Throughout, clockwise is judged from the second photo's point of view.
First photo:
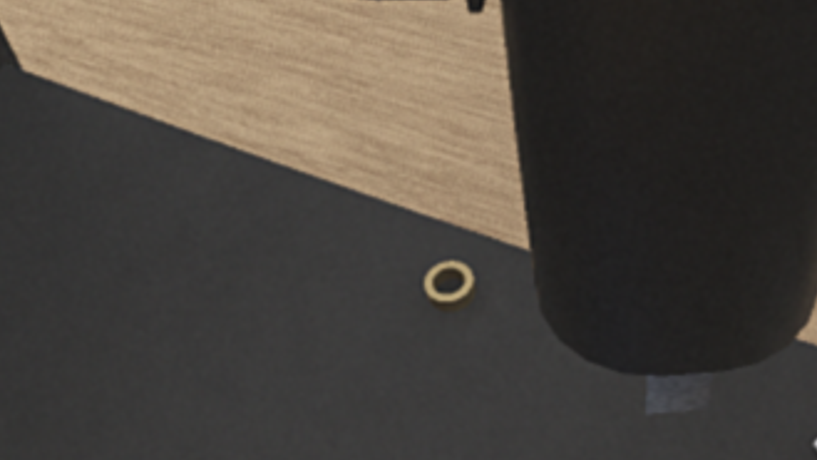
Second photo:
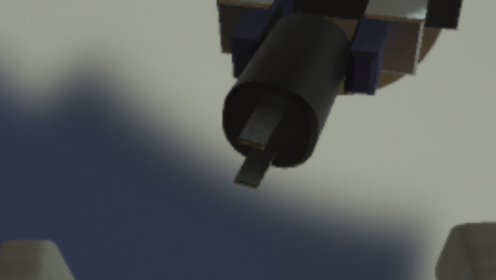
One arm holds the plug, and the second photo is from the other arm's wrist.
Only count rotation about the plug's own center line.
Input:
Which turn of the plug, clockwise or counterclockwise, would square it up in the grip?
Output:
Counterclockwise
